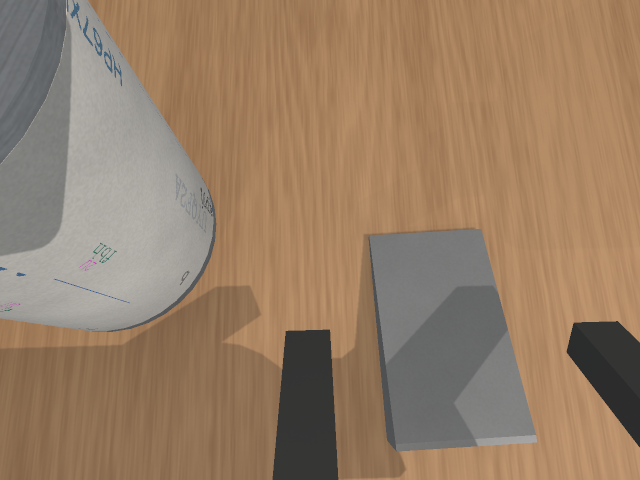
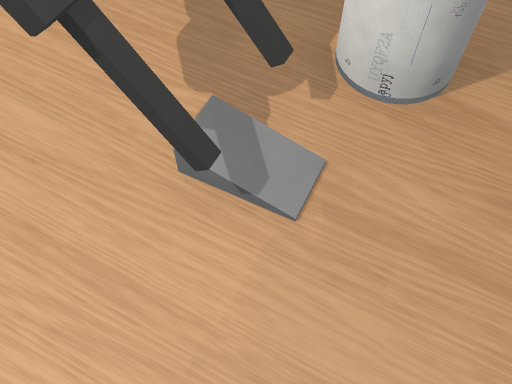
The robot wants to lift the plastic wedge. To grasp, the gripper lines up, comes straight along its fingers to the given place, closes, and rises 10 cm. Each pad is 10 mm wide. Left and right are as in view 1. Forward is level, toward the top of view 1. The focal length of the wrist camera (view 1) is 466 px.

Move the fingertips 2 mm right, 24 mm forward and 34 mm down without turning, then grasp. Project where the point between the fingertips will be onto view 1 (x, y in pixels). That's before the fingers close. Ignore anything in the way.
(423, 273)

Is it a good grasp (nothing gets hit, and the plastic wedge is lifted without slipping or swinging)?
Yes

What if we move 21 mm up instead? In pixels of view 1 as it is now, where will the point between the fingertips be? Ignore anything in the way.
(475, 334)

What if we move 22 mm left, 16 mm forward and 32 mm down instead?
(357, 295)
